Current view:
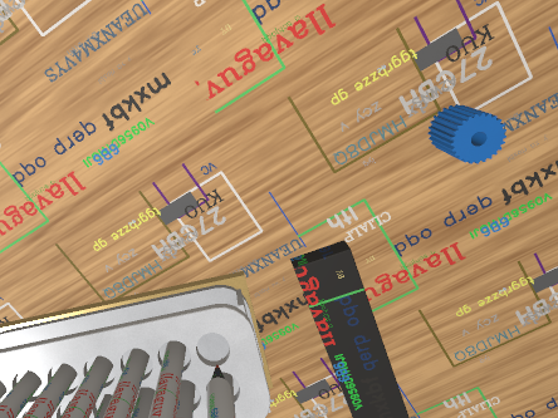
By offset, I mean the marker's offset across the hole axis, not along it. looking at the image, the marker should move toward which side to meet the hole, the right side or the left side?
the left side
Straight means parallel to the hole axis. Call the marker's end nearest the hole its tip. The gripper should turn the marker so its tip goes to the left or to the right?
So the tip goes to the right.
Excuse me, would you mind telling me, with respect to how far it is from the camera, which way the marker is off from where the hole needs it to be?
Too far from the camera
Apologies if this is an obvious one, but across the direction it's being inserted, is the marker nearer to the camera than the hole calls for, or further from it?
further
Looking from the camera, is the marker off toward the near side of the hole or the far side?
Far side
